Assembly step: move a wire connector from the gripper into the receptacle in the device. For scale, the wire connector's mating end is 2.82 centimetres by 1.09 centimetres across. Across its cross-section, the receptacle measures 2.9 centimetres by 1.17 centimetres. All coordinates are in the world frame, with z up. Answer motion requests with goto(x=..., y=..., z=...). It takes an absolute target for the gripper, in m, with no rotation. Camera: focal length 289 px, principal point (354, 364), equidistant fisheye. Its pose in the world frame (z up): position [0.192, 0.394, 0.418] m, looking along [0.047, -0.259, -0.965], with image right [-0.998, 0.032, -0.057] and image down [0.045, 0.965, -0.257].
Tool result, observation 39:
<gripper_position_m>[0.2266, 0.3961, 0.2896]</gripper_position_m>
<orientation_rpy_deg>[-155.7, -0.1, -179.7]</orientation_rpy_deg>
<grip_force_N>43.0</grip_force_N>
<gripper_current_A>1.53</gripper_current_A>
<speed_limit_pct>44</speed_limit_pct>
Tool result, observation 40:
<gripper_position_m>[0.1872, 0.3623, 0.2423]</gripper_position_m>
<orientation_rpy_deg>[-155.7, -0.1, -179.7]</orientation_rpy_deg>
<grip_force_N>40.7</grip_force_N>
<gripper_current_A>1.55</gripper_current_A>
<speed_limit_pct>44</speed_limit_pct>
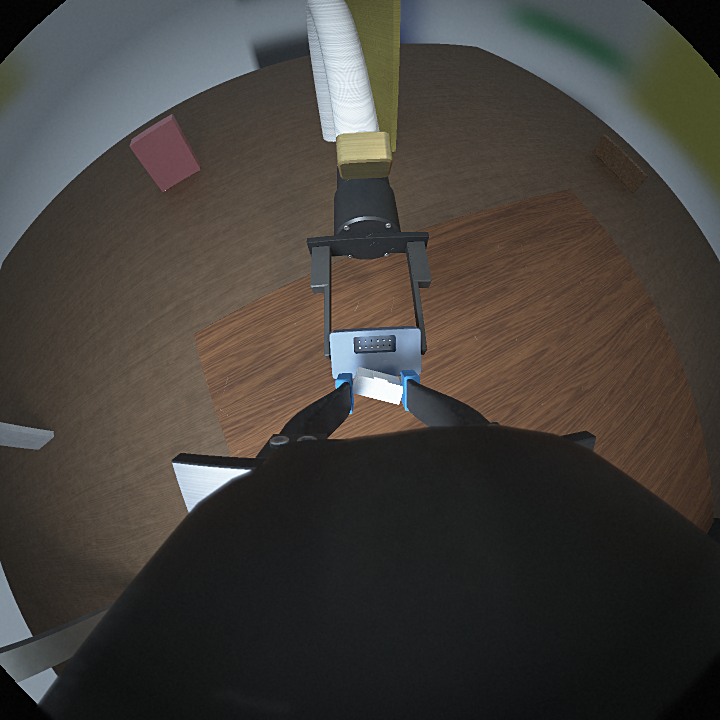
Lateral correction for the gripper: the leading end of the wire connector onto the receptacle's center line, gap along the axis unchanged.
goto(x=0.1869, y=0.3430, z=0.2523)

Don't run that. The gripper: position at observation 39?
[0.2266, 0.3961, 0.2896]
